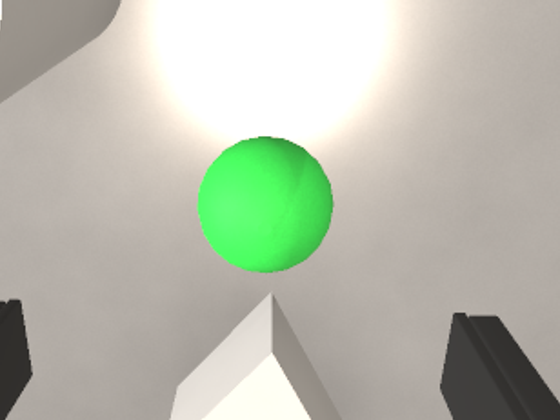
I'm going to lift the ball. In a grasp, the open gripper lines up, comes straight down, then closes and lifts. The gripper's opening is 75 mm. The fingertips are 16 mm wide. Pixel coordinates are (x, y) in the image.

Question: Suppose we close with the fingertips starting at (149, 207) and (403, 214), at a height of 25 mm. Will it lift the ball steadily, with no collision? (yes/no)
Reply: yes
